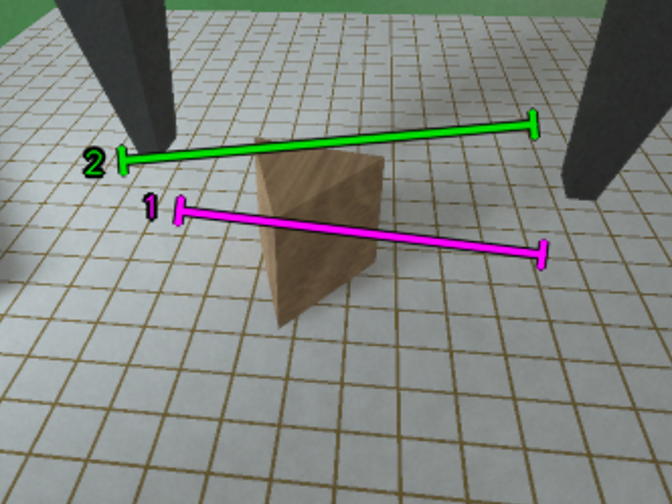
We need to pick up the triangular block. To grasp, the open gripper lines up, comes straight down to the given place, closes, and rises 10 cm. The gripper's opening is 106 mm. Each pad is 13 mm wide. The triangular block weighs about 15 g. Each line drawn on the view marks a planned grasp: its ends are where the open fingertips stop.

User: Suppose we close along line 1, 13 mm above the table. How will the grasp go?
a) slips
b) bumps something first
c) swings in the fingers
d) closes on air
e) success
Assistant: e
